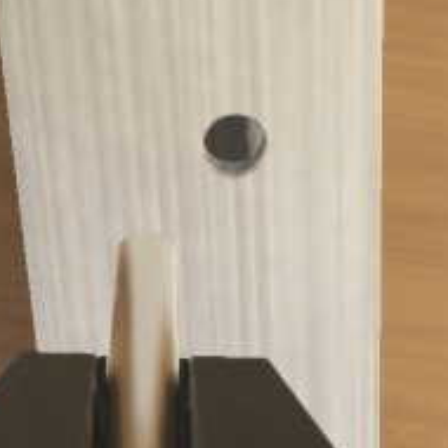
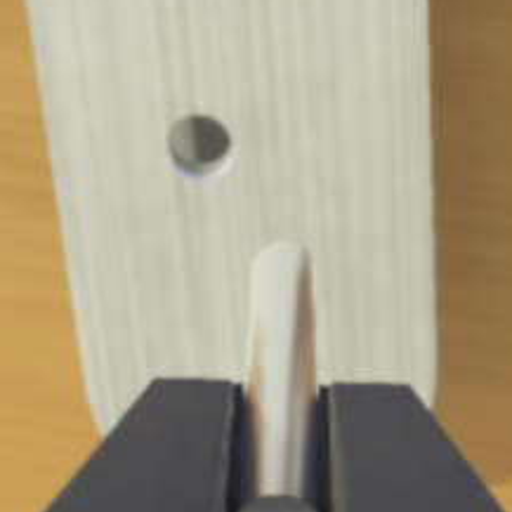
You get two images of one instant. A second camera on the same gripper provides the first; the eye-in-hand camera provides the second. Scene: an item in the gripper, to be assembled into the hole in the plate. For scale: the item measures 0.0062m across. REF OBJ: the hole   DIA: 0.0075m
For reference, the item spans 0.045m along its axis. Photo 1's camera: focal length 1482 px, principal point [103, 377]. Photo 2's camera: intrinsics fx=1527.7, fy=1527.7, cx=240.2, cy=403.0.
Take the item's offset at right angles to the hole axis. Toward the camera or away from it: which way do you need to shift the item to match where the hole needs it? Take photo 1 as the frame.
Away
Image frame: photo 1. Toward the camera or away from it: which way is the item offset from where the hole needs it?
Toward
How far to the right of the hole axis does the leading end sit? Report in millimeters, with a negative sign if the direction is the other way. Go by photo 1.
-10.3
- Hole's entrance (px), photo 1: [233, 145]
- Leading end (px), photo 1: [145, 258]
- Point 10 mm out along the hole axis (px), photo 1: [237, 176]
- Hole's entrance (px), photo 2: [199, 147]
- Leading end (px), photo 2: [284, 270]
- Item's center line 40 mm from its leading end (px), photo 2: [278, 489]
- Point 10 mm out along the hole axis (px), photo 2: [194, 178]
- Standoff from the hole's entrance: 33.5 mm
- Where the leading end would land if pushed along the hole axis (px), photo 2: [287, 151]
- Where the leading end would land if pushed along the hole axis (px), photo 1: [148, 141]
